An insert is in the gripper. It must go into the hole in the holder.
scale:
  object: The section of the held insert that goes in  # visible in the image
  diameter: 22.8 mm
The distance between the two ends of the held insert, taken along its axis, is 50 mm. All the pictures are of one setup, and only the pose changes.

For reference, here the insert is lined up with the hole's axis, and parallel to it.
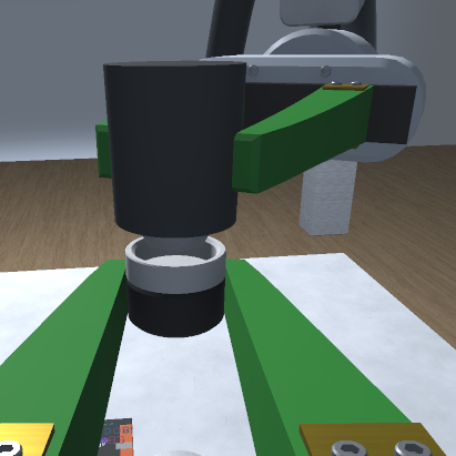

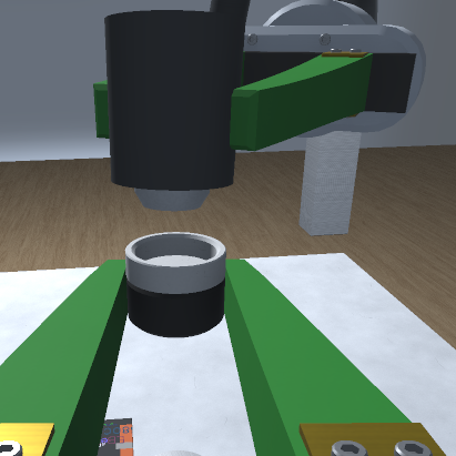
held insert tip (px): (171, 205)

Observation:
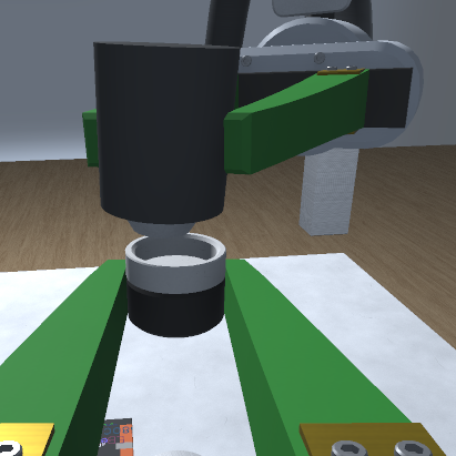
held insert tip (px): (161, 228)

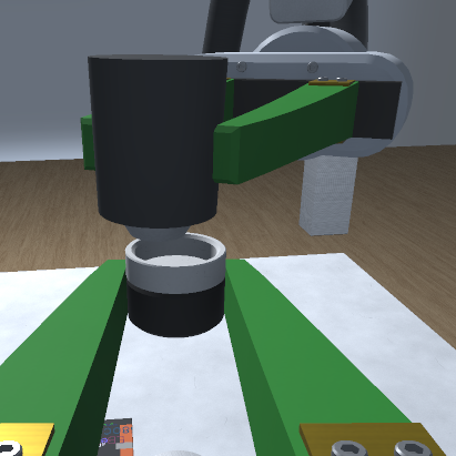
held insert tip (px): (157, 232)

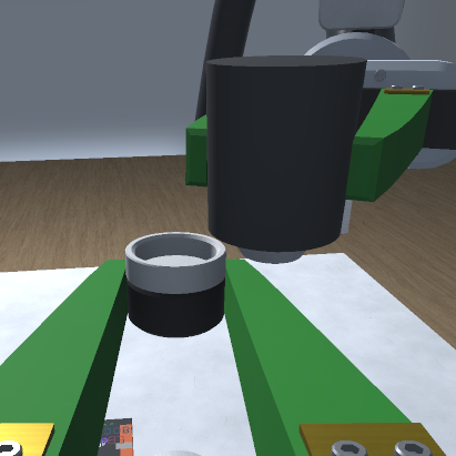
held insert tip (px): (271, 251)

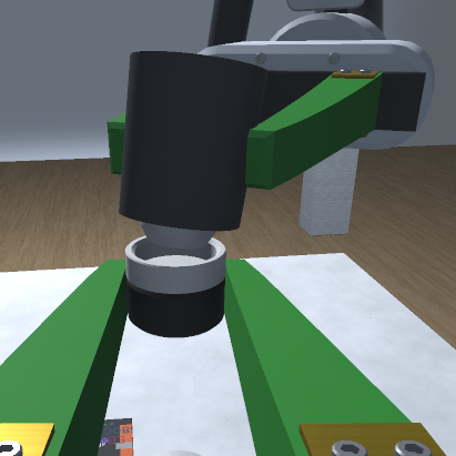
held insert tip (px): (176, 242)

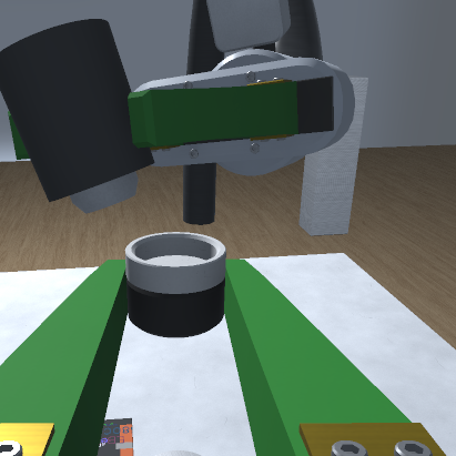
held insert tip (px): (110, 203)

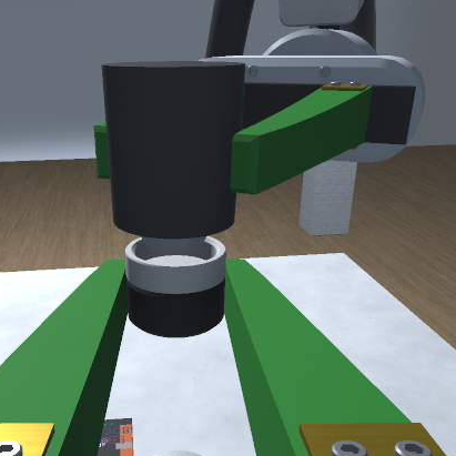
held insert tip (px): (173, 241)
